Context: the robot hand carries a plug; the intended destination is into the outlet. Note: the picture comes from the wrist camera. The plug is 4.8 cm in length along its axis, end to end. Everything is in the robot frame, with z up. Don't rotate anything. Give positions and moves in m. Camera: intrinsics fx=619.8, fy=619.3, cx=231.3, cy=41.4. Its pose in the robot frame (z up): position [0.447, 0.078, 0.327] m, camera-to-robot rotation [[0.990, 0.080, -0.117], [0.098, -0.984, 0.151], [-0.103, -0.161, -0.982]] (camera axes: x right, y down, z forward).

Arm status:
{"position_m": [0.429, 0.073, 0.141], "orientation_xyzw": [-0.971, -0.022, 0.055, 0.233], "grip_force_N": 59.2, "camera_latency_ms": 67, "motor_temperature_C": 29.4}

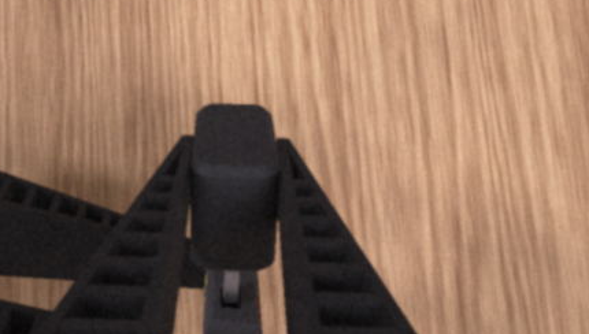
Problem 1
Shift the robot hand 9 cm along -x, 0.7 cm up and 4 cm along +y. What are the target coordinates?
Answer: [0.339, 0.113, 0.148]
